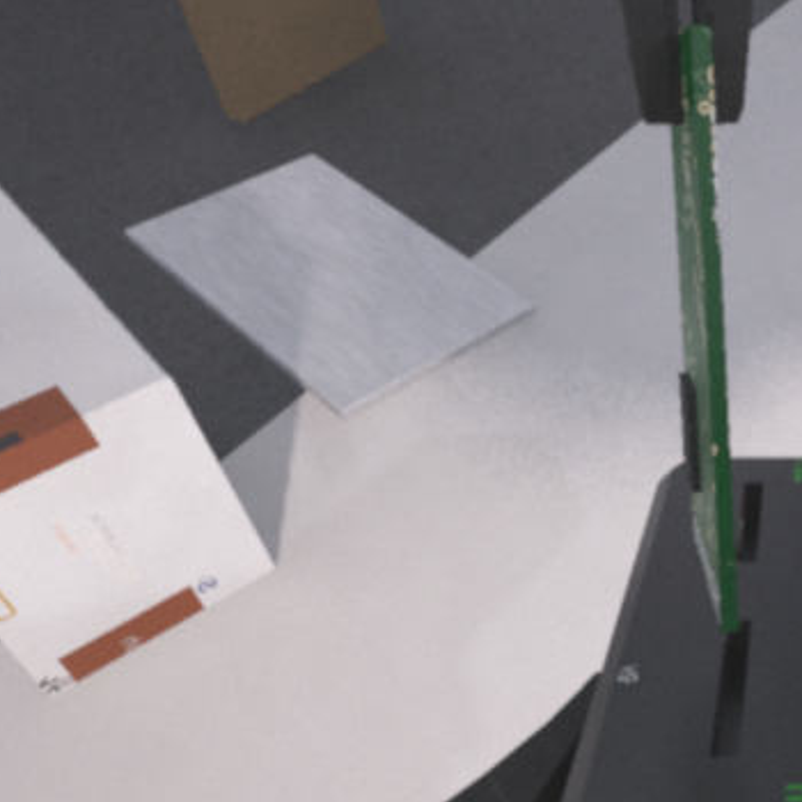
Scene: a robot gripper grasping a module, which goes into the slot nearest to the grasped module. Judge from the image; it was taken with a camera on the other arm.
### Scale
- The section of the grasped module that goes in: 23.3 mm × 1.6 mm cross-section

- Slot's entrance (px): (732, 681)
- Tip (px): (714, 580)
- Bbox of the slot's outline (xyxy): [709, 619, 751, 756]
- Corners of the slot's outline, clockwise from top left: (726, 620), (751, 619), (739, 756), (709, 756)
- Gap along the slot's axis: 11.5 mm
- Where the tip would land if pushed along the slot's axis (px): (716, 675)
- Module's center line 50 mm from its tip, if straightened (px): (706, 84)
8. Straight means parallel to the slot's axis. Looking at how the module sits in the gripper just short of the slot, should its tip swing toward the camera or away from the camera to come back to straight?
Its tip should swing 4° away from the camera.
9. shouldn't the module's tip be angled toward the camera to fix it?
no
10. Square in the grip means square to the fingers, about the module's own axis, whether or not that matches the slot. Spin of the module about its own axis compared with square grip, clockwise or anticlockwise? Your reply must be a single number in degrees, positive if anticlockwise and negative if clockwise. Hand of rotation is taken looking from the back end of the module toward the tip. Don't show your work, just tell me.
0
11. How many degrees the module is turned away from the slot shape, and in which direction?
12° counterclockwise
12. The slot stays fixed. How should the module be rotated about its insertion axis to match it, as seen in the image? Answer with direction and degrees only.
clockwise 12 degrees
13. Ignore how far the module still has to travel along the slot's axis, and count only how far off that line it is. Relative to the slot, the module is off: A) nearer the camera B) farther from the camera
B
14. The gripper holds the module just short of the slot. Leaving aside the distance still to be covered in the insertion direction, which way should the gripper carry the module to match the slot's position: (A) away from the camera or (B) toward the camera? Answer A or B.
B
